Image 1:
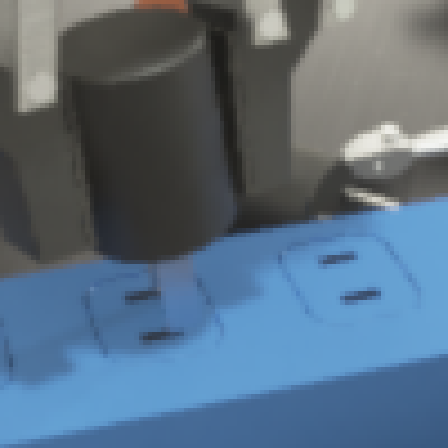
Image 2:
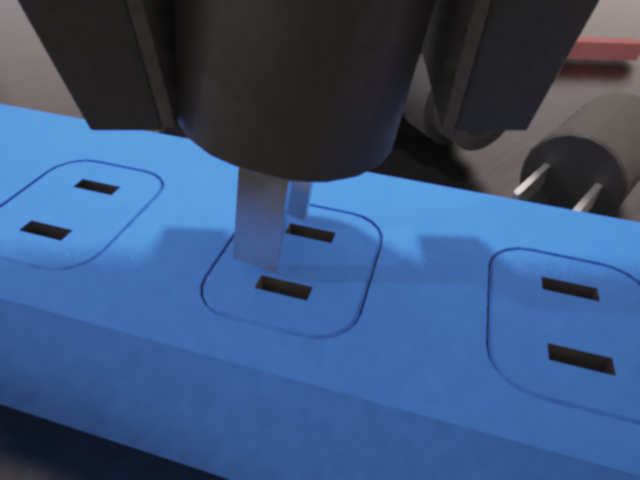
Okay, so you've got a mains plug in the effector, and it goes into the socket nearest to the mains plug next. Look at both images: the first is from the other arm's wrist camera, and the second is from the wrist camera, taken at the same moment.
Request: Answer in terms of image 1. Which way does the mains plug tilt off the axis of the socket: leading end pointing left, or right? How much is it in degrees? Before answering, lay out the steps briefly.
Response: Leading end at (177, 307)
50 mm back along its center line: (129, 66)
If it were straight, that would be at (165, 59)
The difference has a component of 36.2 px left
At about 6.17 px/mm, that's 36.2 / 6.17 = 5.9 mm
Its top leans asin(5.9 / 50) = 7° that way, so its leading end points right
Answer: 7° right
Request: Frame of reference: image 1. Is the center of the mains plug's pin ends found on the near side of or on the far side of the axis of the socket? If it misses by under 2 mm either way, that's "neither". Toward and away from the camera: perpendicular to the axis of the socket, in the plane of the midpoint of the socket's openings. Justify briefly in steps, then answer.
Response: Image 1: leading end at (177, 307), socket at (152, 314)
Image 2: leading end at (272, 237), socket at (297, 258)
Let g be the gap along the axis, d the offset away from image 1's camera, and s the offset to the right in image 1
s ≈ 4.7 mm
In image 1 it looks 1.0 mm out along the axis: 0.8 g + 0.6 d - 0.01 s = 1.0
In image 2 it looks 3.1 mm out along the axis: 0.75 g - 0.58 d + 0.32 s = 3.1
Solving: g = 1.7 mm, d = -0.5 mm
Answer: neither
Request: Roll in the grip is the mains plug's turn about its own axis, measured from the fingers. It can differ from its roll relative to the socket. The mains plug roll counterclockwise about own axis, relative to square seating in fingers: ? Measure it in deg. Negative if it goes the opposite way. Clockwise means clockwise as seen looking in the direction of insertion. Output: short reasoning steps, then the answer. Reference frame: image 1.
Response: Across its leading end, its midline runs from (161, 312) to (194, 302)
Square in the fingers, that would run from (163, 314) to (192, 299)
So it's rolled about 18° clockwise
Answer: -18
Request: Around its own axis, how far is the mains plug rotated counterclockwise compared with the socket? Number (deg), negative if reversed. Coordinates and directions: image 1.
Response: -1
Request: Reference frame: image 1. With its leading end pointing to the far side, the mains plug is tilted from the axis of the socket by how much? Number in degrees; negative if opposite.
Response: 1
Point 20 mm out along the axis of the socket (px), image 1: (146, 223)
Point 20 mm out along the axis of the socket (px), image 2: (301, 134)
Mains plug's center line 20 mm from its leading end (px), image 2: (288, 115)
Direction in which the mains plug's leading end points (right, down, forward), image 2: [-0.15, 0.74, 0.65]
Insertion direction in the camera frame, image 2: [-0.04, 0.78, 0.63]
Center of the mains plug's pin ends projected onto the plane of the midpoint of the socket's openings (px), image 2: (272, 245)
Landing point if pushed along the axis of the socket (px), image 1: (178, 314)
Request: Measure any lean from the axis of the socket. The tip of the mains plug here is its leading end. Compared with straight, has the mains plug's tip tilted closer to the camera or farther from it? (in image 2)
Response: Farther from the camera.
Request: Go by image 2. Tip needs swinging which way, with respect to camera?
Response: Toward the camera.
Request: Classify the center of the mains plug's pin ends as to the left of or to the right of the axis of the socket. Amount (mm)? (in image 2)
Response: 3.8 mm left
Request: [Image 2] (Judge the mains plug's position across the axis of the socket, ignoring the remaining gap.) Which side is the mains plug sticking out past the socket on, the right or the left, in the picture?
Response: left
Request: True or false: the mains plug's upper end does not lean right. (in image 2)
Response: false
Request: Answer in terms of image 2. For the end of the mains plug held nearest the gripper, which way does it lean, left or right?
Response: right
